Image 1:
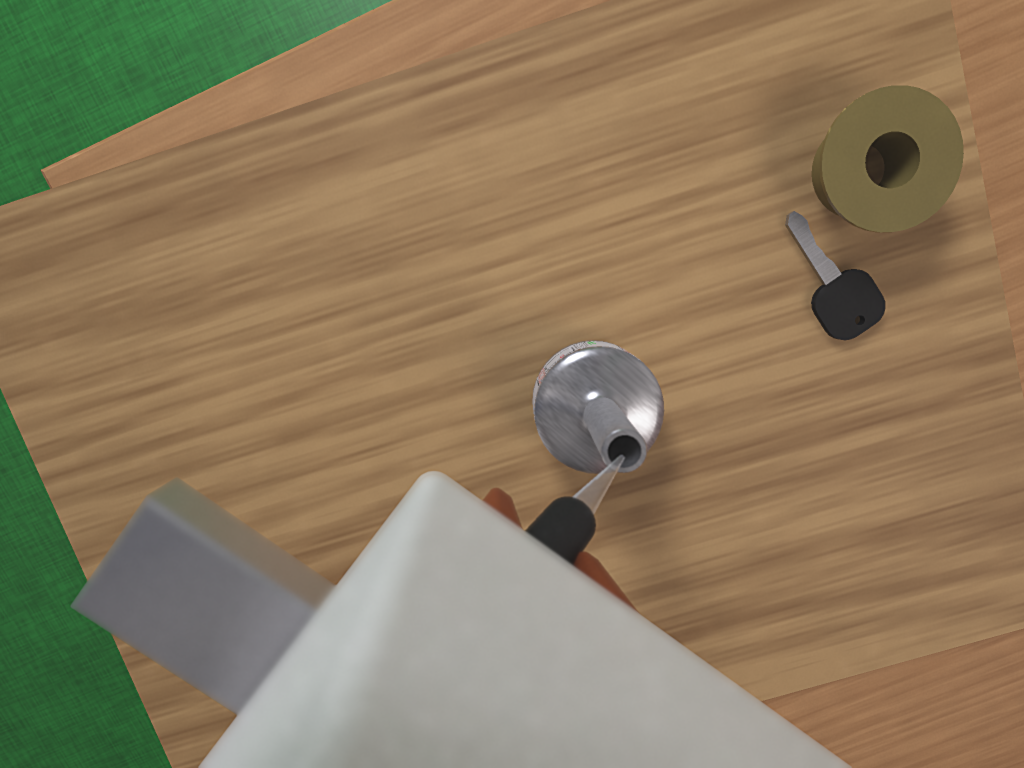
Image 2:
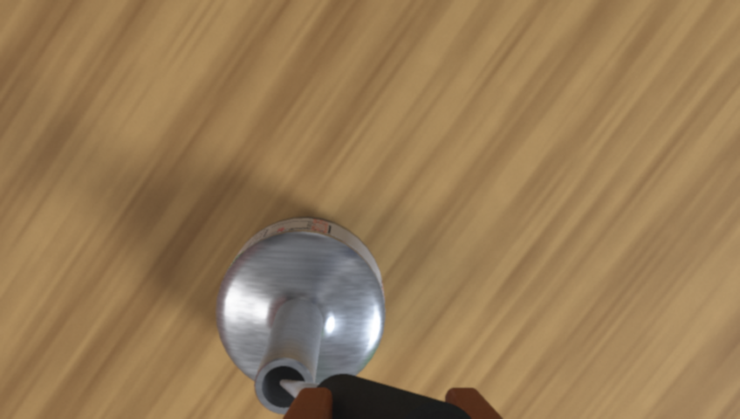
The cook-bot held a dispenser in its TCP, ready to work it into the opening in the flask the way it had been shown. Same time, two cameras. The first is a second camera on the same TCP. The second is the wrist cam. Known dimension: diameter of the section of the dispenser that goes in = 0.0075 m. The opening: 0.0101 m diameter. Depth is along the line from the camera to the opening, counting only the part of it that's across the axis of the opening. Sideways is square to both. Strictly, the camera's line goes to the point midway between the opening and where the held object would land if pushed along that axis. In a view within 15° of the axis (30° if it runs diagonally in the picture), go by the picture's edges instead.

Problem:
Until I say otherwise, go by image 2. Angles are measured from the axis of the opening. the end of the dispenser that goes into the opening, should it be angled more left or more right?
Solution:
right
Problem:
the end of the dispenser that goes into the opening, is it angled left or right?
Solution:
left
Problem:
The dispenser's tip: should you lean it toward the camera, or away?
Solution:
toward
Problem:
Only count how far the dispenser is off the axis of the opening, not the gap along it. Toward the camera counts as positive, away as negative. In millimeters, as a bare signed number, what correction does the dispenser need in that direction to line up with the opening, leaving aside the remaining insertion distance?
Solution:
-1.7
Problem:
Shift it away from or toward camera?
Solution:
Away
